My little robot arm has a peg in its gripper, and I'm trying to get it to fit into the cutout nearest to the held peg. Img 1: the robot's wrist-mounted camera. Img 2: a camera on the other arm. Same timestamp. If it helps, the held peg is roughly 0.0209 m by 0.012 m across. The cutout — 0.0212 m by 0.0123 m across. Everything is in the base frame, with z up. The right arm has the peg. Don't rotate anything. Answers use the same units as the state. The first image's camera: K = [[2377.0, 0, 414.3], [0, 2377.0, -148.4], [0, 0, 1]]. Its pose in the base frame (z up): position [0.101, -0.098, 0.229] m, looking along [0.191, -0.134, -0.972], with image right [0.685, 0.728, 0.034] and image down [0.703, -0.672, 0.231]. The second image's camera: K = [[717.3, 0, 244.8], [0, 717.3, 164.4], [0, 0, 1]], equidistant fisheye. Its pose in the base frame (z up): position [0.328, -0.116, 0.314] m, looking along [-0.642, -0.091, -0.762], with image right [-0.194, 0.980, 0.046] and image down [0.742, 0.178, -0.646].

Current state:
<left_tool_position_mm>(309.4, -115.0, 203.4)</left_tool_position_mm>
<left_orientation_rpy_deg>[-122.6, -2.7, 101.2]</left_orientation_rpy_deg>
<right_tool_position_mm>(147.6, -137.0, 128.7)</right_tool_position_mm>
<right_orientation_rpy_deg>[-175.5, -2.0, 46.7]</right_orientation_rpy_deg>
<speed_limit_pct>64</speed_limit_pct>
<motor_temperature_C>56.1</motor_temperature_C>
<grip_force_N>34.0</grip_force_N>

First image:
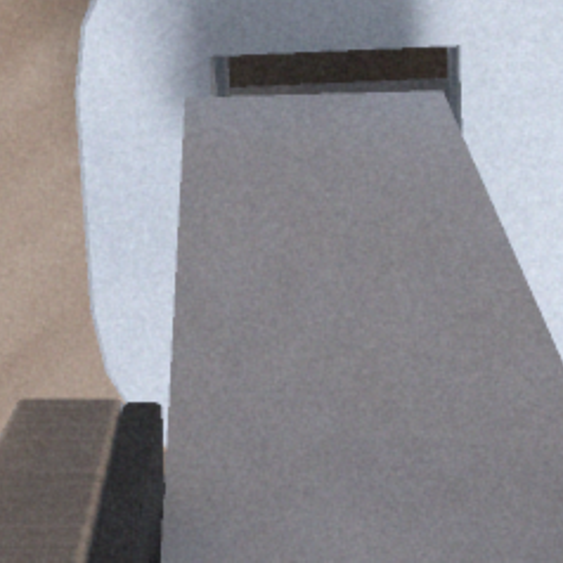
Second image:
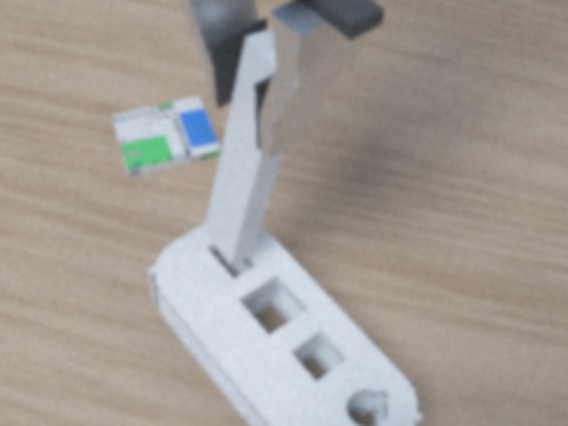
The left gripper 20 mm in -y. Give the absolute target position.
(309.4, -135.0, 203.4)
